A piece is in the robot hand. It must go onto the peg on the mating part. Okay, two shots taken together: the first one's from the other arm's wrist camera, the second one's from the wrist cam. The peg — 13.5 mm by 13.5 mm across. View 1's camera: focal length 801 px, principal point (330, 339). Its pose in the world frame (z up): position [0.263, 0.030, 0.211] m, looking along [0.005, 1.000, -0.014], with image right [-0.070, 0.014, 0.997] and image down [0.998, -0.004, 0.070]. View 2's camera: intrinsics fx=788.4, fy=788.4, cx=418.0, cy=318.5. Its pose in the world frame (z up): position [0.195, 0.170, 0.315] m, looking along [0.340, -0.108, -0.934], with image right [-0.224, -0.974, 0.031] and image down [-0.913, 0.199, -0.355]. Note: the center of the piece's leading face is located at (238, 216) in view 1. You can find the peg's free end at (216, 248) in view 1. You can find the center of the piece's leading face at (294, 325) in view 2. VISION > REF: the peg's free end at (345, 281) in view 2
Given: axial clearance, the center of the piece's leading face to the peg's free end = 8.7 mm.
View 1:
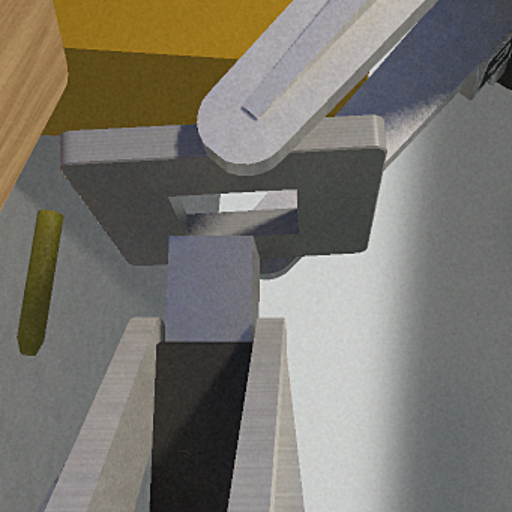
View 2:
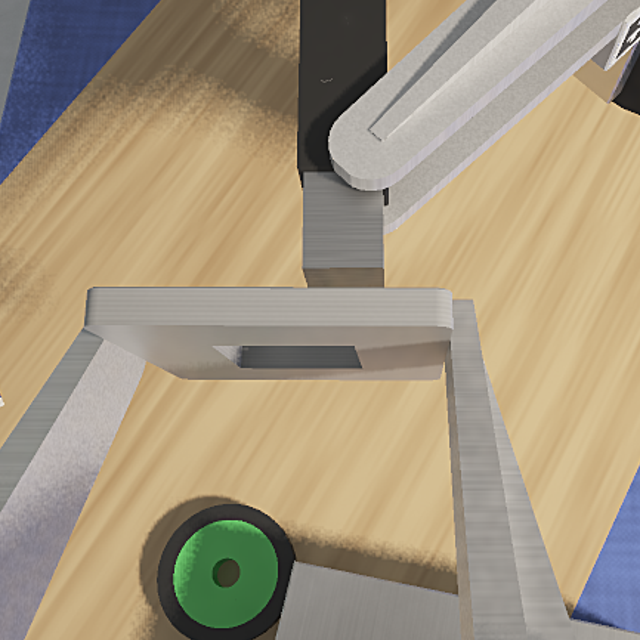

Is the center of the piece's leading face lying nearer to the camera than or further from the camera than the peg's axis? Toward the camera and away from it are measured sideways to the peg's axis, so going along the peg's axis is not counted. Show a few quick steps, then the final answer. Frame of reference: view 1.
View 1: leading end at (238, 216), peg at (216, 248)
View 2: leading end at (294, 325), peg at (345, 281)
Let g be the gap along the axis, d the offset away from view 1's camera, and s the offset to the right in view 1
s ≈ 3.6 mm
In view 1 it looks 5.9 mm out along the axis: 0.95 g - 0.3 d = 5.9
In view 2 it looks -8.5 mm across the axis (right is positive): -0.98 d - 0.19 s = -8.5
Solving: g = 8.7 mm, d = 8.0 mm
So: further
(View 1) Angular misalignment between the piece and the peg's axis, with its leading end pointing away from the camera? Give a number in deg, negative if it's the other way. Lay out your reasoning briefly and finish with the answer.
Leading end at (238, 216)
10 mm back along its center line: (236, 165)
If it were straight, that would be at (239, 165)
The difference has a component of 0.7 px further from the camera
At about 2.18 px/mm, that's 0.7 / 2.18 = 0.3 mm
Its rear end leans asin(0.3 / 10) = 2° that way, so its leading end points nearer to the camera
So: -2
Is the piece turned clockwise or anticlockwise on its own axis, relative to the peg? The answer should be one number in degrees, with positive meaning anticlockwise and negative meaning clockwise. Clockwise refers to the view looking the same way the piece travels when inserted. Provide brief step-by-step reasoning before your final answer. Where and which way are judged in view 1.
Across its leading end, its midline runs from (98, 224) to (376, 208)
Matched to the peg, that would run from (99, 225) to (376, 207)
So it's rolled about 1° anticlockwise
So: 1
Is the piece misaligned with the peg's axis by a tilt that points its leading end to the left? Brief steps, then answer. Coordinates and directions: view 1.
Leading end at (238, 216)
10 mm back along its center line: (236, 165)
If it were straight, that would be at (239, 165)
The difference has a component of 3.6 px to the left
At about 5.44 px/mm, that's 3.6 / 5.44 = 0.7 mm
Its rear end leans asin(0.7 / 10) = 4° that way, so its leading end points to the right
So: no
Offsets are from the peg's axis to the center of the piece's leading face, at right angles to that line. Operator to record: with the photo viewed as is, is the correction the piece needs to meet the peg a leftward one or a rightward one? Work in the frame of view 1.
Leftward
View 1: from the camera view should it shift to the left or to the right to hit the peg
to the left
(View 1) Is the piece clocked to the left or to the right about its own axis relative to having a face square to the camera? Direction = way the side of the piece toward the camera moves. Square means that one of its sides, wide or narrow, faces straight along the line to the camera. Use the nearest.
left
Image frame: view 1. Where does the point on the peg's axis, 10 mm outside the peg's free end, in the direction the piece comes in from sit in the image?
(218, 192)
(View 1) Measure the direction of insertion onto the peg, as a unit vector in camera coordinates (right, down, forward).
[0.00, 0.98, -0.19]
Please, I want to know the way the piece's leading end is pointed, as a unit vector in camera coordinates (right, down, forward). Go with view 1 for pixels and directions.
[0.07, 0.97, -0.22]
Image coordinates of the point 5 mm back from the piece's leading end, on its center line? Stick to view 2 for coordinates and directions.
(293, 355)
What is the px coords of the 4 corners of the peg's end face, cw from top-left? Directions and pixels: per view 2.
(301, 268), (383, 267), (384, 293), (309, 294)
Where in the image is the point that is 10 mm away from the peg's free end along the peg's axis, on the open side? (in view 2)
(345, 336)
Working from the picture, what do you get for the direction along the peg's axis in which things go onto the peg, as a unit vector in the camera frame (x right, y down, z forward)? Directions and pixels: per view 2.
[-0.02, -0.96, 0.29]
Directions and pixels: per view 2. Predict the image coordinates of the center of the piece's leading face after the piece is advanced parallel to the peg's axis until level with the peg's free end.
(295, 277)
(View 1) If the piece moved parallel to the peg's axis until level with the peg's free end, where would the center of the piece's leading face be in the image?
(237, 262)
